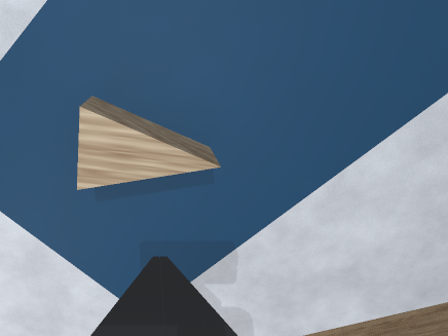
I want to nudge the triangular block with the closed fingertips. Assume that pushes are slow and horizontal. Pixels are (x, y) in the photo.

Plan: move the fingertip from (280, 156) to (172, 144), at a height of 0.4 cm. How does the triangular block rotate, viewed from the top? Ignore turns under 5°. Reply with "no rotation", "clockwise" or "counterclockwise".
no rotation
